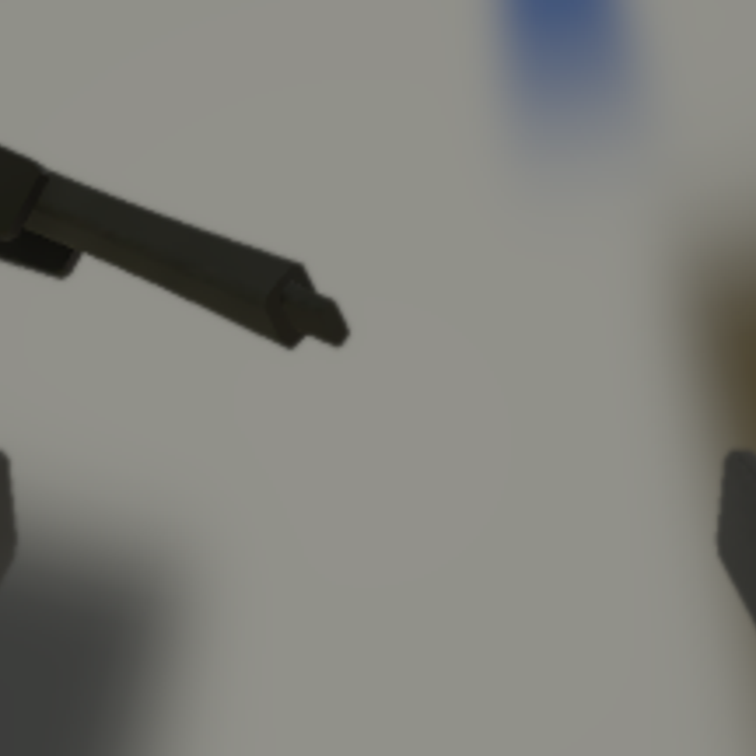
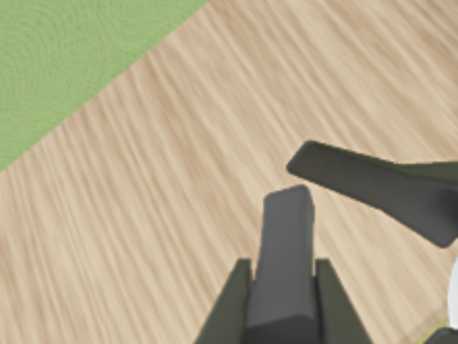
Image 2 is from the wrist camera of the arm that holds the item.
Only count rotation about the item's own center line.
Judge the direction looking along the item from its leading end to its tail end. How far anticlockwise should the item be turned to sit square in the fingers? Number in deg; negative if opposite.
17
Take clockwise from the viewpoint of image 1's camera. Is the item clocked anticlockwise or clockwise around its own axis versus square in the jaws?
Clockwise
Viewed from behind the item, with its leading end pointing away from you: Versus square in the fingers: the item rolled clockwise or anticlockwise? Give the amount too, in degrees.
Anticlockwise, 17°
